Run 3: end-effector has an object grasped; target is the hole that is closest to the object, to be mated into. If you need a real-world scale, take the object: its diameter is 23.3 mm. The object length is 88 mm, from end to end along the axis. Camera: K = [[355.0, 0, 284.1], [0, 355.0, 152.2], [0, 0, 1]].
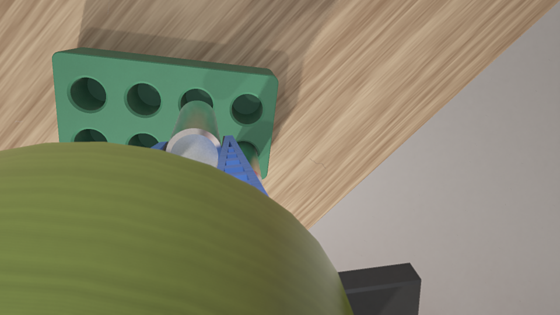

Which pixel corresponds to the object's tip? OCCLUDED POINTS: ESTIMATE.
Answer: [197, 118]
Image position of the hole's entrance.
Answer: [196, 105]
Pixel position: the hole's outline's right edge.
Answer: [212, 104]
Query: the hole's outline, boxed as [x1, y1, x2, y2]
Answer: [180, 89, 212, 120]
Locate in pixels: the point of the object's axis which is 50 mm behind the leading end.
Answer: [196, 135]
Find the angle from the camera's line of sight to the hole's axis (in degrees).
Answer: 14°
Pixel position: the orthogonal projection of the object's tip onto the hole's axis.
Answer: [190, 118]
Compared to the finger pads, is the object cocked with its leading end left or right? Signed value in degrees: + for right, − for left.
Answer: -6
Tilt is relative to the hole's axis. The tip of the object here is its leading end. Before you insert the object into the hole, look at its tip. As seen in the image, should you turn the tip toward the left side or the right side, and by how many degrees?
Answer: The right side, 5 degrees
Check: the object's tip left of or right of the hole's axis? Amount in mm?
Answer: right, 4.4 mm
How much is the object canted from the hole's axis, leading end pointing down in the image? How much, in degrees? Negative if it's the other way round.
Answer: 4
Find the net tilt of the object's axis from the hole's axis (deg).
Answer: 6°
